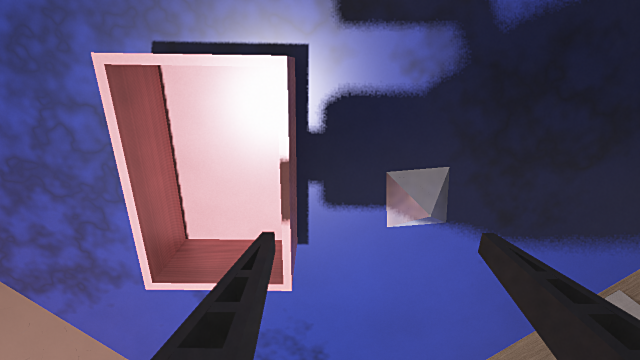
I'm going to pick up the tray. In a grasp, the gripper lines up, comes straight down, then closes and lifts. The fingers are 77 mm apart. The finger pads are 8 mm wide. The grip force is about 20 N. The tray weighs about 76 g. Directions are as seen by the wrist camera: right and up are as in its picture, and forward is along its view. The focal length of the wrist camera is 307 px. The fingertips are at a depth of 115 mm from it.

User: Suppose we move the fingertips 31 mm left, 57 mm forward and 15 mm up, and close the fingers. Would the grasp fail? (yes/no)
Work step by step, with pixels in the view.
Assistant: Open fingertips: (234, 195) and (371, 196)
Their height above the table: 14 mm
Way in: clear.
The fingers overlap it by 31 mm from their tips.
Width at the pads: 3 mm
Once gripped, the pads press on it head-on.
Weight: about 76 g
Center of mass: (223, 169), 39 mm horizontally from the middle of where it's gripped
The pads can hold that.
Answer: no
